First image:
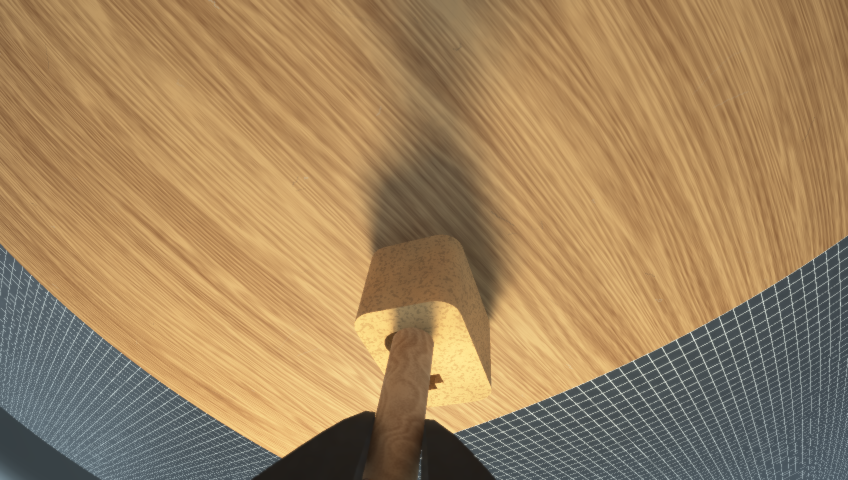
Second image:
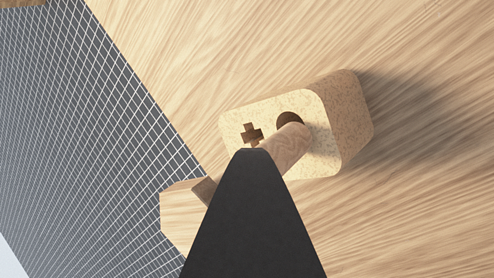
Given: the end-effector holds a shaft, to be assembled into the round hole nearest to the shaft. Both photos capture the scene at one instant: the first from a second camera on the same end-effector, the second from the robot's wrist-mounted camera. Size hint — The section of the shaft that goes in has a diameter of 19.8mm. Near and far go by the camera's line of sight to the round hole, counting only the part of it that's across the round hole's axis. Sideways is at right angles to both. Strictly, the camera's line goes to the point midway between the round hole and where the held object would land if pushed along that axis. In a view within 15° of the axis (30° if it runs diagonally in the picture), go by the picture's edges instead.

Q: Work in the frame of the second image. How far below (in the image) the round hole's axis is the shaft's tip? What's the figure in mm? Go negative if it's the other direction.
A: 6.6
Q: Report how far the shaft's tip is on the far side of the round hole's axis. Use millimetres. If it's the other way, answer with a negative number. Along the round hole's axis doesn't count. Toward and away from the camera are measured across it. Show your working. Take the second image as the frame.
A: The second image: tip at [297, 137], round hole at [290, 127]
The first image: tip at [413, 340], round hole at [404, 344]
Let g be the gap along the axis, d the offset away from the second image's camera, and s the offset downward in the second image
s ≈ 6.6 mm
In the second image it looks -0.5 mm out along the axis: 0.61 g + 0.79 d - 0.02 s = -0.5
In the first image it looks 3.9 mm across the axis (right is positive): 0.69 d + 0.72 s = 3.9
Solving: g = 1.0 mm, d = -1.2 mm
Answer: -1.2
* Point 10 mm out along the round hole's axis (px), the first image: [402, 360]
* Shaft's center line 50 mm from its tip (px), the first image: [399, 423]
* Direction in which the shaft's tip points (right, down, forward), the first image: [0.10, -0.50, 0.86]
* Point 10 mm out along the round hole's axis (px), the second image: [281, 133]
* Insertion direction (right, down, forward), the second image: [0.60, -0.35, 0.72]
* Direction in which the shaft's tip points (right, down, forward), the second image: [0.51, -0.35, 0.79]
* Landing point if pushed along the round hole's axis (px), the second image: [298, 136]
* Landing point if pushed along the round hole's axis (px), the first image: [413, 338]
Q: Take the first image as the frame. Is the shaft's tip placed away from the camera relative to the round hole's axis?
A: No
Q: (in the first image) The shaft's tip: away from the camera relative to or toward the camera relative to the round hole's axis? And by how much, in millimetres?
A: Toward, 5.5 mm
